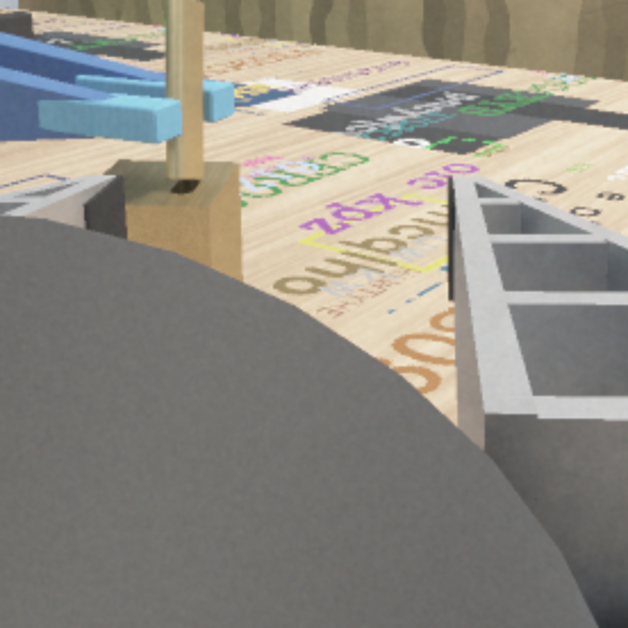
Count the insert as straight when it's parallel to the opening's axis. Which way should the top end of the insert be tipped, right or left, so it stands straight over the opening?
It should be tipped left.
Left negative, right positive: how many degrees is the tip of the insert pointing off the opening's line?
-2°
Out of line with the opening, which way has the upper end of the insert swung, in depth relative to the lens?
Away from the lens
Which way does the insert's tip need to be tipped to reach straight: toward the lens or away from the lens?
Away from the lens, by 14°.
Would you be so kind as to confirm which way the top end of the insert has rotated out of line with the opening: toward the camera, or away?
Away
